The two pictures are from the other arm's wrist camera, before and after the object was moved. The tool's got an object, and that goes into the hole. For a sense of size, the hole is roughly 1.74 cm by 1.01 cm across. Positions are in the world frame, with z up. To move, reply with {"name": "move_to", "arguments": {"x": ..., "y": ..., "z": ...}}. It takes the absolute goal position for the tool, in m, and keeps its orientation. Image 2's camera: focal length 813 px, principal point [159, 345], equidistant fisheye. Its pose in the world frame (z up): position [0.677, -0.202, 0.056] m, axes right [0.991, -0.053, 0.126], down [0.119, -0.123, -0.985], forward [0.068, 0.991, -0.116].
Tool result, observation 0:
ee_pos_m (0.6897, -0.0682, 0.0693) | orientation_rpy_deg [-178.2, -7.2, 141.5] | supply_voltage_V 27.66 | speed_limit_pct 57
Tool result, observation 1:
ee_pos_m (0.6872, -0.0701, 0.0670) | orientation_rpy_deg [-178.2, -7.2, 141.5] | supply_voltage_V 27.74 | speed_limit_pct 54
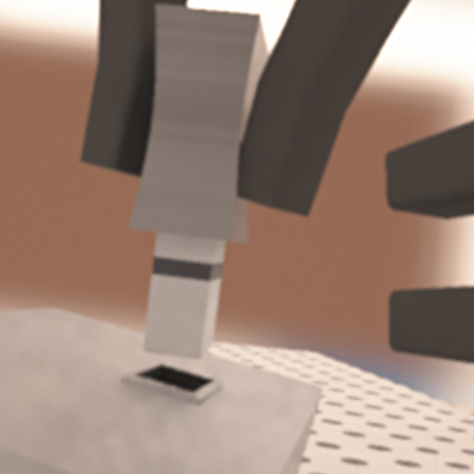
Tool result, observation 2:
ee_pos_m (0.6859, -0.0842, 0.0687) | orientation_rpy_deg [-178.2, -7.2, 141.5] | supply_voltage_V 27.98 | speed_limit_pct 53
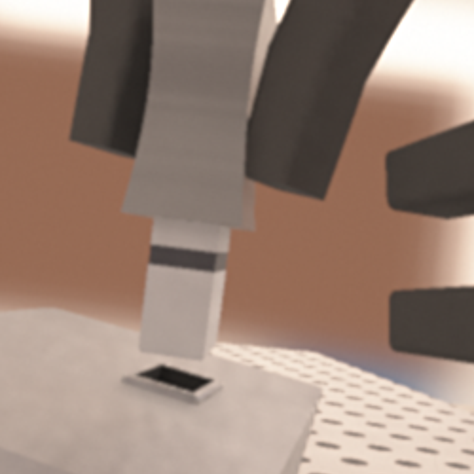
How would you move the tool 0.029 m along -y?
{"name": "move_to", "arguments": {"x": 0.6859, "y": -0.1132, "z": 0.0687}}
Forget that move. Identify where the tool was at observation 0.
(0.6897, -0.0682, 0.0693)
